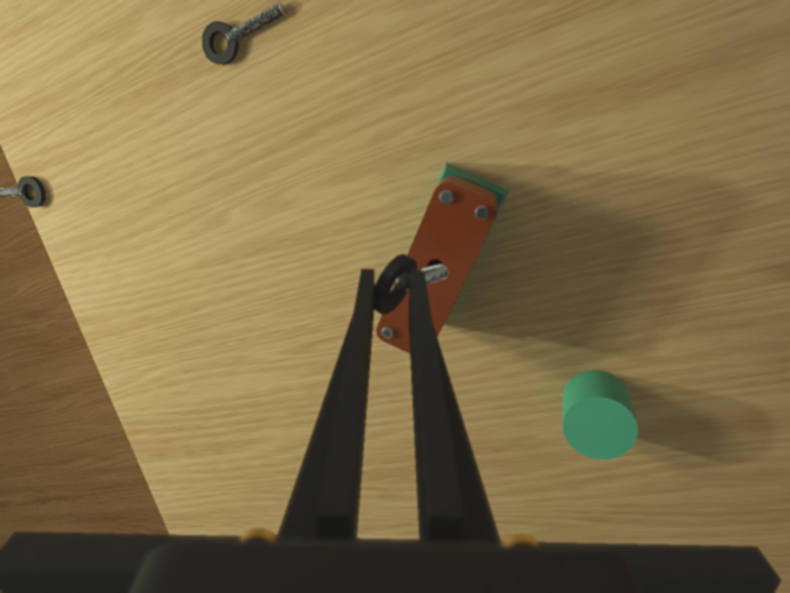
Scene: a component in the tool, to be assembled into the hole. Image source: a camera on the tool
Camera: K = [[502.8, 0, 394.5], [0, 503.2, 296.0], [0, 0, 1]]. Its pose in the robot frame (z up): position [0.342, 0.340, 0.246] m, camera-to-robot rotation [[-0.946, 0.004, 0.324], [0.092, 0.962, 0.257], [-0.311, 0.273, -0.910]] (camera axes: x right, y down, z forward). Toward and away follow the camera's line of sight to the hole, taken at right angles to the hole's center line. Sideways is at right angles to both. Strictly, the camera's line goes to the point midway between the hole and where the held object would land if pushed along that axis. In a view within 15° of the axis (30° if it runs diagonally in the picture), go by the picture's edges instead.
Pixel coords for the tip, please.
(441, 272)
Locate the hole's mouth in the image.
(435, 267)
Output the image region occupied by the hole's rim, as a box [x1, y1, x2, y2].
[427, 259, 443, 275]
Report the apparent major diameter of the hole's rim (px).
16 px
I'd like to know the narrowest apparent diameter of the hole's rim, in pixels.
15 px
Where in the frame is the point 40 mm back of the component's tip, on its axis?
(394, 284)
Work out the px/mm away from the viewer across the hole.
2.3
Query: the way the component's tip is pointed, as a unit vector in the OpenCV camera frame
[0.45, -0.14, 0.88]
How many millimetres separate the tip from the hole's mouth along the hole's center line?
13.6 mm
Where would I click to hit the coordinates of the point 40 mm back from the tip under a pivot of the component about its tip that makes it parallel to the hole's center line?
(427, 308)
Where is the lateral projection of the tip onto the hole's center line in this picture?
(431, 277)
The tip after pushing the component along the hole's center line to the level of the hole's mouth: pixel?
(445, 262)
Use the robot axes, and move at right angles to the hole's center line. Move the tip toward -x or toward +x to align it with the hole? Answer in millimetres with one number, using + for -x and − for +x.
-4.2
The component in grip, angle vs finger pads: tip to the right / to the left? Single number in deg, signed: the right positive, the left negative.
27.5
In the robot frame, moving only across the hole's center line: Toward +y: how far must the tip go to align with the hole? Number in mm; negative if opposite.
1.7
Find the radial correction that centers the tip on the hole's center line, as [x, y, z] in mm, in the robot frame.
[4.2, 1.7, 0.4]
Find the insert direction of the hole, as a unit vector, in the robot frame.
[0.11, -0.06, -0.99]
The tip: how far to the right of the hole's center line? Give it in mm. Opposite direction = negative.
3.0
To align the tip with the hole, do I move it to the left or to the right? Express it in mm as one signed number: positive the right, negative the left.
-3.0
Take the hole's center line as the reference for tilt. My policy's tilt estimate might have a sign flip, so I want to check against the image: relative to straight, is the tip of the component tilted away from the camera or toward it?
The tip is tilted away from the camera.
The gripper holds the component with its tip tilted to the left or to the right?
The tip is tilted to the right.
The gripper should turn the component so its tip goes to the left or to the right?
So the tip goes to the left.
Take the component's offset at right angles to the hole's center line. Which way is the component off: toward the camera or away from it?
Toward the camera, 3.4 mm.
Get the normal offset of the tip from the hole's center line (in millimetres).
4.5 mm
